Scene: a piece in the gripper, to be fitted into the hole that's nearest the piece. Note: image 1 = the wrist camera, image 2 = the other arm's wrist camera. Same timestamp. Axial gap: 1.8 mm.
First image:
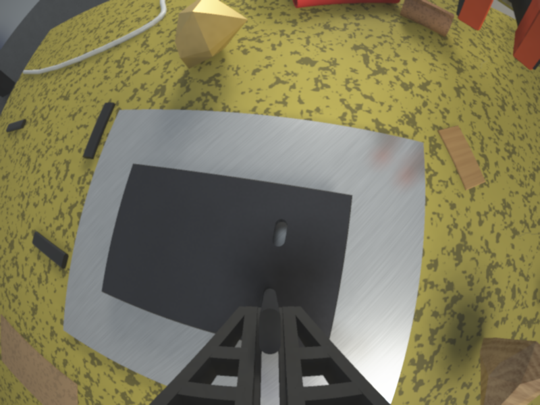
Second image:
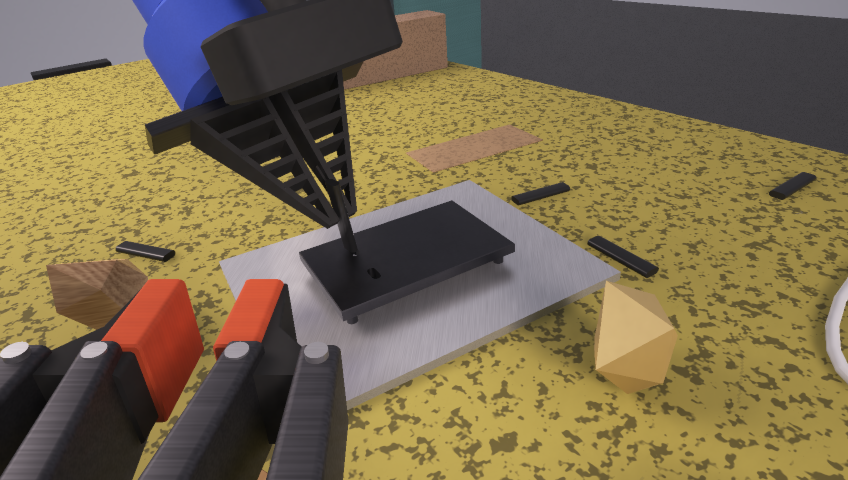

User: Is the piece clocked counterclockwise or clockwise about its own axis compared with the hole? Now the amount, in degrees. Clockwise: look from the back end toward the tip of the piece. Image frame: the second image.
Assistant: counterclockwise, 11 deg
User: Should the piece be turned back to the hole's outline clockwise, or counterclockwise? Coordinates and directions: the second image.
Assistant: clockwise
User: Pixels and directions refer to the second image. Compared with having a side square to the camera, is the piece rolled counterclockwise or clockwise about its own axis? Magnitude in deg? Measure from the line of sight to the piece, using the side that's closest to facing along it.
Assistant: counterclockwise, 25 deg
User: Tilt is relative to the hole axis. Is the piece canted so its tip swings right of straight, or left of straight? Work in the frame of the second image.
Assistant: Right
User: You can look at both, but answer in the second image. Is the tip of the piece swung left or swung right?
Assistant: It's swung right.
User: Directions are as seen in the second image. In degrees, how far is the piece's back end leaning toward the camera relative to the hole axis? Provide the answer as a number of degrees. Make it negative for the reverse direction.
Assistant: 1
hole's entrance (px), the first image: (266, 300)
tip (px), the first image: (269, 302)
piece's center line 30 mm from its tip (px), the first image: (269, 325)
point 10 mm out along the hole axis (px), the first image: (263, 305)
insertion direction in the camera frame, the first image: [0.09, 0.26, 0.96]
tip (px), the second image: (350, 248)
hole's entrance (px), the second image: (353, 250)
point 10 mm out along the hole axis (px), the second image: (350, 232)
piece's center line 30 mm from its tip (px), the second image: (335, 192)
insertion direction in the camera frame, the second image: [0.07, 0.85, 0.53]
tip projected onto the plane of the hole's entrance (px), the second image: (351, 251)
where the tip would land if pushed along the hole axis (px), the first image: (270, 301)
